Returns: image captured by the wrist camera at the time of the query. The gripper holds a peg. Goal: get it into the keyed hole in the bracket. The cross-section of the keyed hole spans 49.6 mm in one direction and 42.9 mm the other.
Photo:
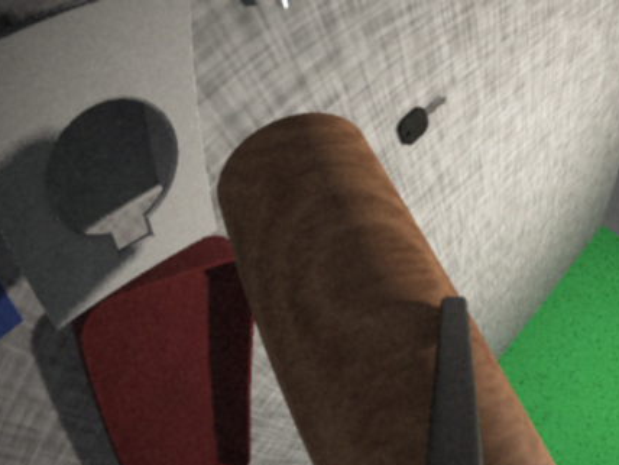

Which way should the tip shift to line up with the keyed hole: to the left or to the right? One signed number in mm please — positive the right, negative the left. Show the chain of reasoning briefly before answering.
Tip at (293, 175), keyed hole at (112, 171)
Gap along the axis ≈ 43.6 mm
Pushed straight in, it lands at (219, 129)
Its miss has a component of 115.1 px to the right
Scale that way ≈ 3.26 px/mm
Offset = 115.1 / 3.26 = 35.3 mm
Answer: -35.3
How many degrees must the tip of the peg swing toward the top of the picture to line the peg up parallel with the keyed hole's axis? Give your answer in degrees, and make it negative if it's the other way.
-8
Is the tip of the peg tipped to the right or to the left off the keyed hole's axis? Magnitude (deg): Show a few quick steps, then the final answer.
Tip at (293, 175)
50 mm back along its center line: (367, 337)
If it were straight, that would be at (440, 270)
The difference has a component of 86.5 px to the left
At about 4.64 px/mm, that's 86.5 / 4.64 = 18.6 mm
Its rear end leans asin(18.6 / 50) = 22° that way, so its tip points to the right
Answer: 22° right
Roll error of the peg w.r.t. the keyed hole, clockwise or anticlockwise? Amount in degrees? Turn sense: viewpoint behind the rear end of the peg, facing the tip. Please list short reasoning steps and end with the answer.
Across its tip, its midline runs from (221, 190) to (360, 164)
Matched to the keyed hole, that would run from (221, 190) to (360, 164)
So it's rolled about 0°
Answer: 0°
